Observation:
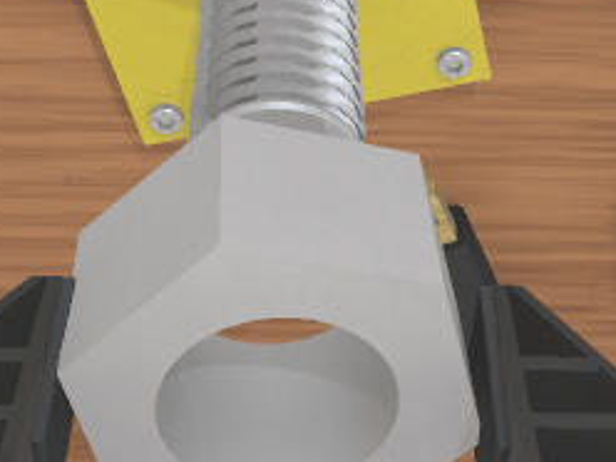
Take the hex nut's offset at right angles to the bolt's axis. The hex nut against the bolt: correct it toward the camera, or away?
away

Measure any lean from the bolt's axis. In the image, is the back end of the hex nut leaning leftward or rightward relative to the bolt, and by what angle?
Rightward, 2°

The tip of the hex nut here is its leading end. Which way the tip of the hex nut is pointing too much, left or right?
It points too much to the left.

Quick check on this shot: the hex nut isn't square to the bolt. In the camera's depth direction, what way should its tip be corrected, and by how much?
Toward the camera, 5°
